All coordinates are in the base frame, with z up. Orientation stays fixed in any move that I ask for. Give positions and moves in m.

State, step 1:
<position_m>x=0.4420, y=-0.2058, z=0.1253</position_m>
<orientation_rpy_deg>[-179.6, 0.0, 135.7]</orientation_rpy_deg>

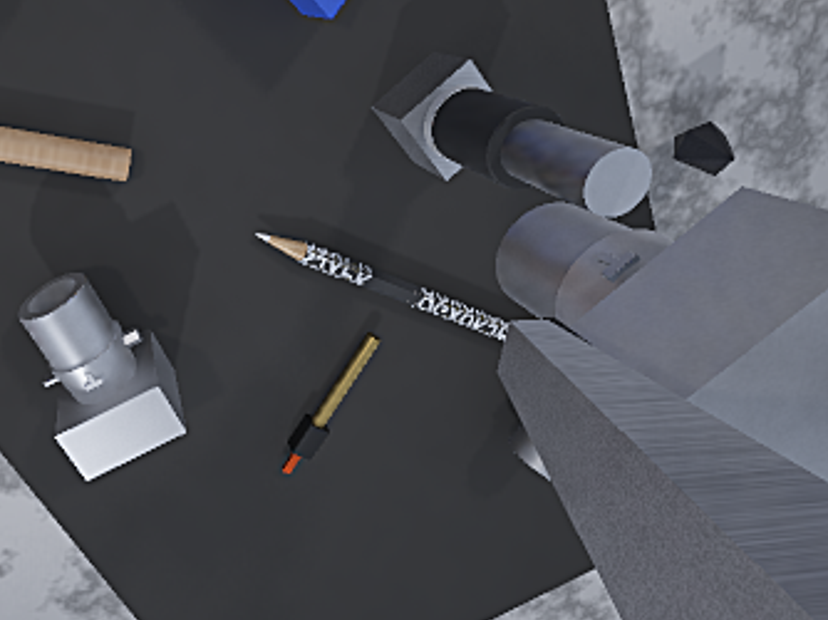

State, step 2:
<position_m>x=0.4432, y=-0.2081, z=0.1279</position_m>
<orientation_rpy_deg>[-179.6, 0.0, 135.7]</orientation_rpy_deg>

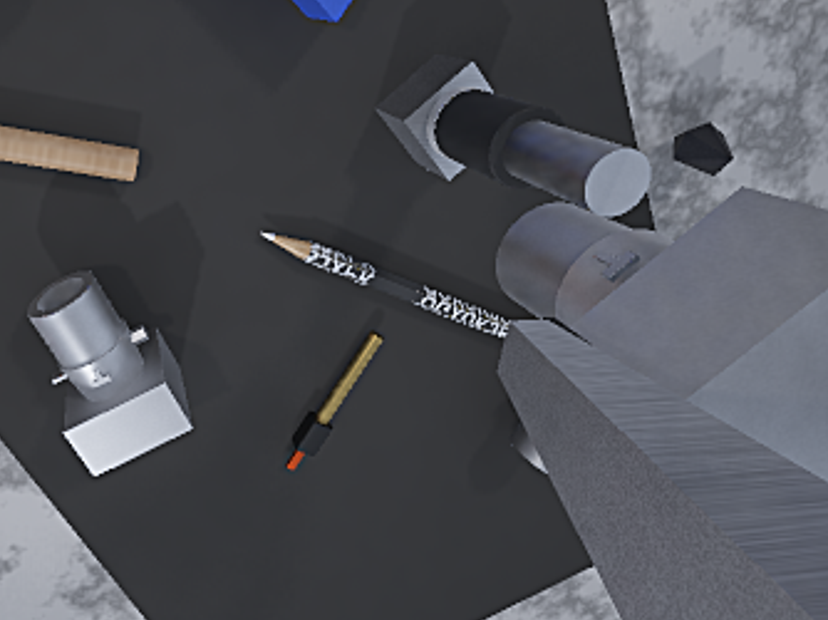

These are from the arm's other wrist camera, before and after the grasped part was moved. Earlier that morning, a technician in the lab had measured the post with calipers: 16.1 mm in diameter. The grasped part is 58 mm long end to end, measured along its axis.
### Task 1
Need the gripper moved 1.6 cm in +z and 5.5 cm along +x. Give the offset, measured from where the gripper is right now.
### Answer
x=0.0550, y=0.0000, z=0.0160

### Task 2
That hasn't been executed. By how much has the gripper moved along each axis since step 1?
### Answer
x=0.0012, y=-0.0023, z=0.0026
